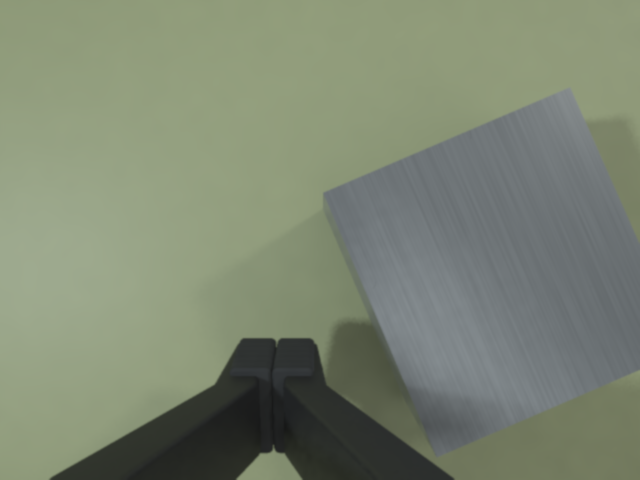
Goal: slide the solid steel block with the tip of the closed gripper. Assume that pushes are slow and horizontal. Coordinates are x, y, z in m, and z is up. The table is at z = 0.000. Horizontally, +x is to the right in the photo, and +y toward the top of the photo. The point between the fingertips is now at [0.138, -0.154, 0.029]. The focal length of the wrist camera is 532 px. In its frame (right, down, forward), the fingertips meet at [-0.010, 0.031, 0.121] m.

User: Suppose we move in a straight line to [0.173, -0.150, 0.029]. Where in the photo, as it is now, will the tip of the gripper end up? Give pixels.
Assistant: [431, 358]

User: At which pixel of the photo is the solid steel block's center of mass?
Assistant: [475, 268]

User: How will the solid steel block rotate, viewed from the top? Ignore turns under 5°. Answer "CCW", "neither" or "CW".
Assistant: CCW

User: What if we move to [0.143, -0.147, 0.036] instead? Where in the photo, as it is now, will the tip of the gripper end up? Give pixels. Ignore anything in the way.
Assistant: [295, 350]

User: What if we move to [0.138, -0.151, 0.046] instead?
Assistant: [271, 379]

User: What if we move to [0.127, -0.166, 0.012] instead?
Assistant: [239, 409]
